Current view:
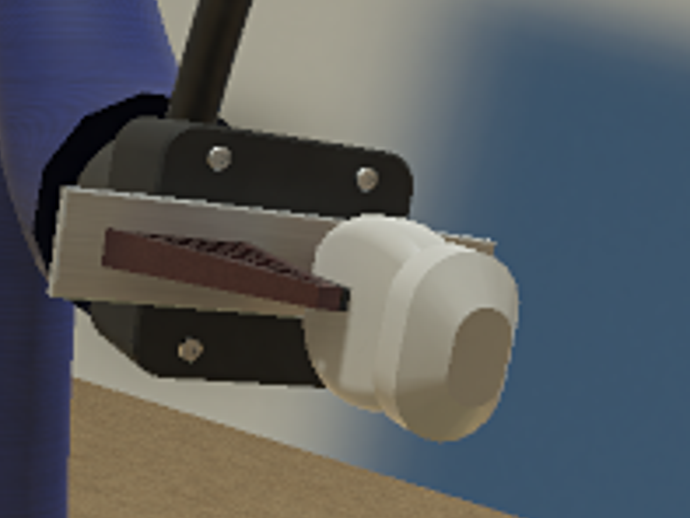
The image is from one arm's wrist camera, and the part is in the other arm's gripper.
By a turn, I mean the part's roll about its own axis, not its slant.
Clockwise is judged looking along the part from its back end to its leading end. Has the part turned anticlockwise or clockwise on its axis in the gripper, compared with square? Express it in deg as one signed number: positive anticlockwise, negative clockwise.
0.7
